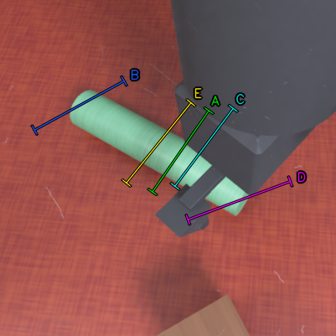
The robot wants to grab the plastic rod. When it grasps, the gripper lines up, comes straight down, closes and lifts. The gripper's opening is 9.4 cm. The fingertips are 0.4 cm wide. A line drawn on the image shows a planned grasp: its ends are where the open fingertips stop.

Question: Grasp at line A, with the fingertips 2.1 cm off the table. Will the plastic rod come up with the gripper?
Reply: Yes
